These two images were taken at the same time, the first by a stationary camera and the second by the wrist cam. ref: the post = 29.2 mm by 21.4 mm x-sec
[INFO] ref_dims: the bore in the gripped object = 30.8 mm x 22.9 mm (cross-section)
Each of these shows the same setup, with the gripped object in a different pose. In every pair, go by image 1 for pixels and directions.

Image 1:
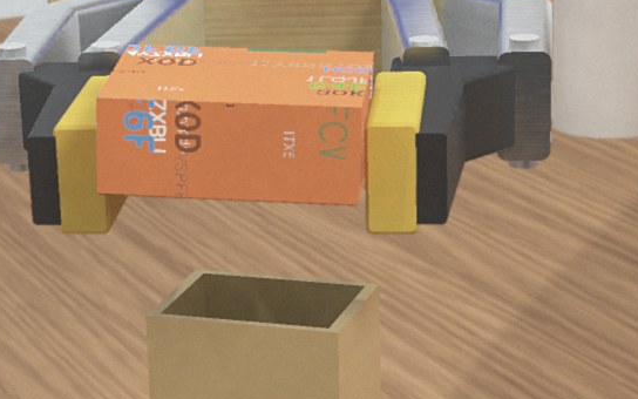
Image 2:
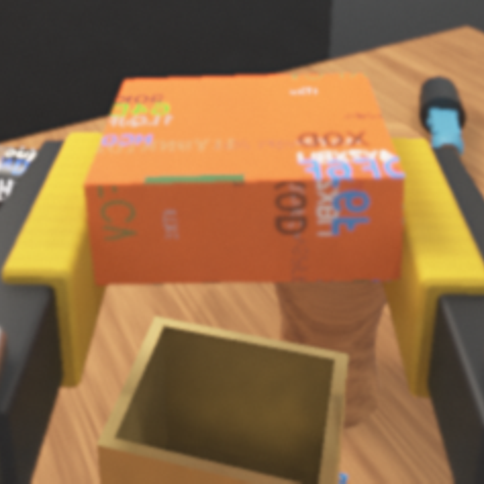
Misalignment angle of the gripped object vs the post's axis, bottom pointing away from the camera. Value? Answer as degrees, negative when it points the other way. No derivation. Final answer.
2

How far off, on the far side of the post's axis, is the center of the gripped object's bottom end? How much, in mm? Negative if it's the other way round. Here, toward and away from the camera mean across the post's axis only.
-8.5

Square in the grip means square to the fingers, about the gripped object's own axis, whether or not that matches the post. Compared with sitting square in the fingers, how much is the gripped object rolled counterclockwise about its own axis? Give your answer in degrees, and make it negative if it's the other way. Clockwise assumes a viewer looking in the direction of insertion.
0
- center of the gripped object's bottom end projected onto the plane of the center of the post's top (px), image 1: [243, 320]

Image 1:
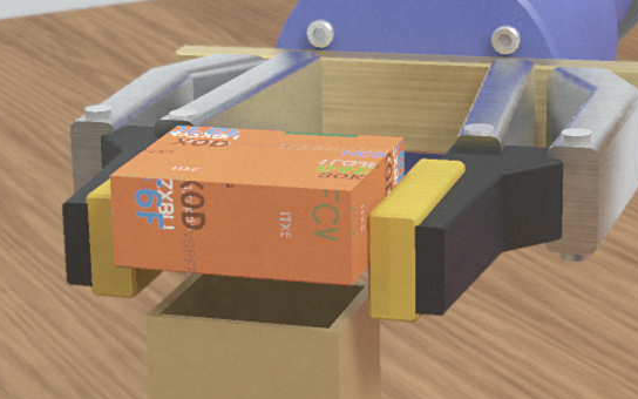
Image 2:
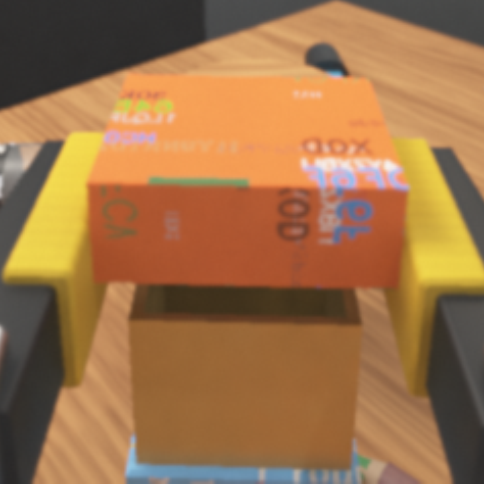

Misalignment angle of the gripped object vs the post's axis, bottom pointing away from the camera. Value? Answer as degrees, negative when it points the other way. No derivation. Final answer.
0

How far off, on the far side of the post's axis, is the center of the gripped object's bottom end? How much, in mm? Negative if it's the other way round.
0.0

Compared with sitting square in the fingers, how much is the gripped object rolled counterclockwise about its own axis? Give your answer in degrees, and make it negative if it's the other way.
0
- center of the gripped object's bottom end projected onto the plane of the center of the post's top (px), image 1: [263, 299]

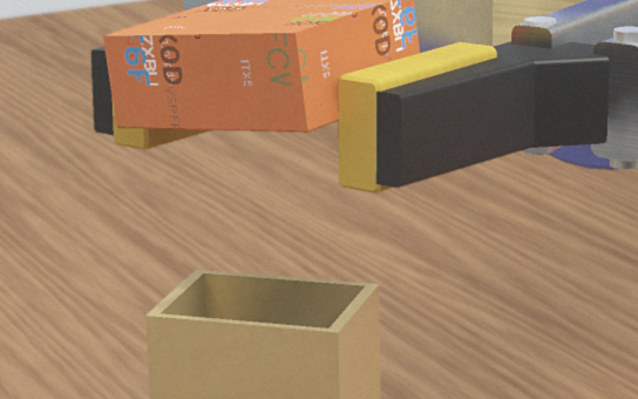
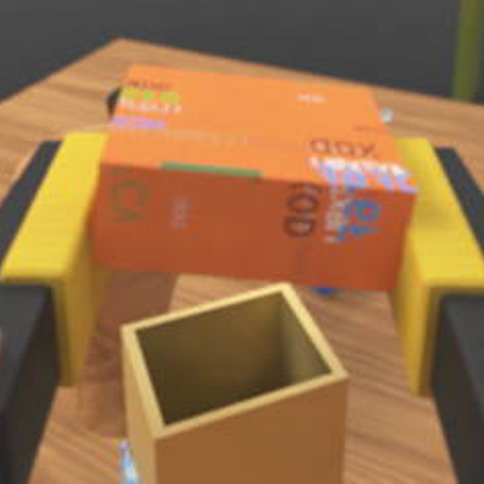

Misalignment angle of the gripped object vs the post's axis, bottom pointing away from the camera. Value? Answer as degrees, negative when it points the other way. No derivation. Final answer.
-4

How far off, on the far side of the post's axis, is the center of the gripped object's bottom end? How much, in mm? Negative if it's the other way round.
5.0

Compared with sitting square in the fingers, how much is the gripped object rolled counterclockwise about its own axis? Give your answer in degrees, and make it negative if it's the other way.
2
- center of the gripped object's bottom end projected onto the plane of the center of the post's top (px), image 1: [274, 288]

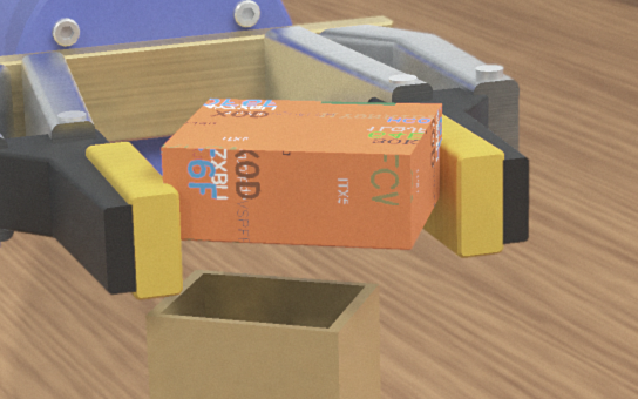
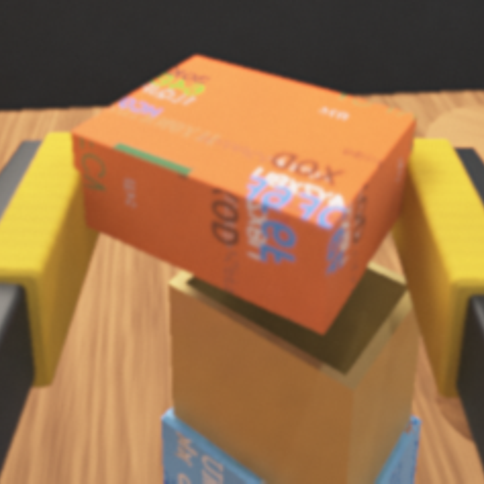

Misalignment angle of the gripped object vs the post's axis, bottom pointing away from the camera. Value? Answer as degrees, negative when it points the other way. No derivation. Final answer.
0

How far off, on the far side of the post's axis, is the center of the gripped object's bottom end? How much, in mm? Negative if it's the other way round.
2.5

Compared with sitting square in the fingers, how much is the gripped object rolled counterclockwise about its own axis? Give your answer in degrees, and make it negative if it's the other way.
-30
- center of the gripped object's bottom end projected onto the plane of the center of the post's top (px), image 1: [308, 292]
